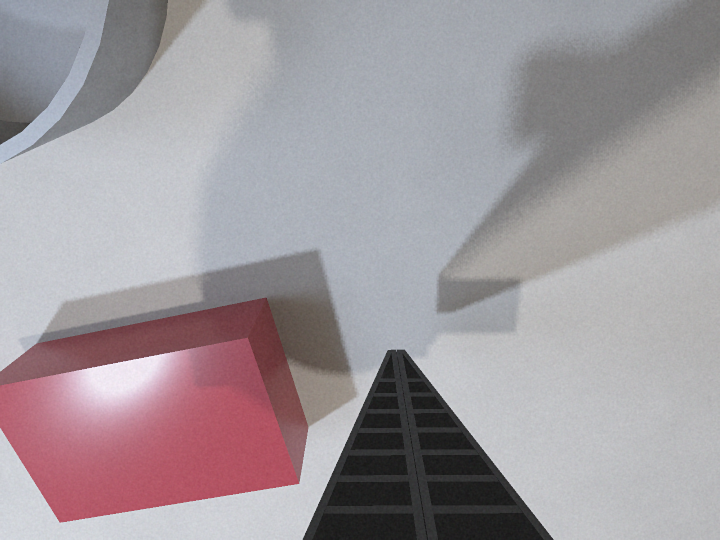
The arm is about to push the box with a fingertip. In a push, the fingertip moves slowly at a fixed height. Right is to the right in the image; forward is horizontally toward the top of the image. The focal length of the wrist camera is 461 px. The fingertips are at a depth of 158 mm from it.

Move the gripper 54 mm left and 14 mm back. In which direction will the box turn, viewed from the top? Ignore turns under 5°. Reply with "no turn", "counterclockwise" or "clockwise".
no turn
